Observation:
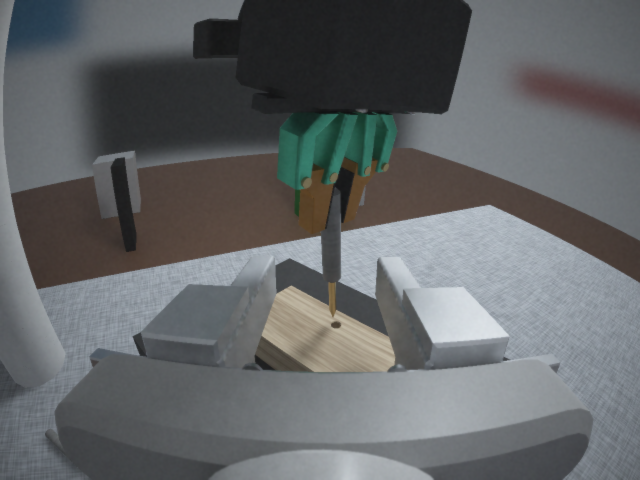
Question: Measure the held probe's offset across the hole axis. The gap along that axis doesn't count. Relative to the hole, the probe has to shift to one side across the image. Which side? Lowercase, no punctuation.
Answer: right
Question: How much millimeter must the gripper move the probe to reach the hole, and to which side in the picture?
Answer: 2.3 mm to the right
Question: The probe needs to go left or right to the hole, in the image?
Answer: Right
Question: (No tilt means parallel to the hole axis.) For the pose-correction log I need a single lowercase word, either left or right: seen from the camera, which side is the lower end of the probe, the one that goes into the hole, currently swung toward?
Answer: right
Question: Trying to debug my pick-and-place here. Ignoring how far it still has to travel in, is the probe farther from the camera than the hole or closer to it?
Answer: Farther
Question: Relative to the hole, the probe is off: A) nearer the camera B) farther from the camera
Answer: B
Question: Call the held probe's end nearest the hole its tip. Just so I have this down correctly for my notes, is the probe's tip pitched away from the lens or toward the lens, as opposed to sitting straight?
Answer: Away
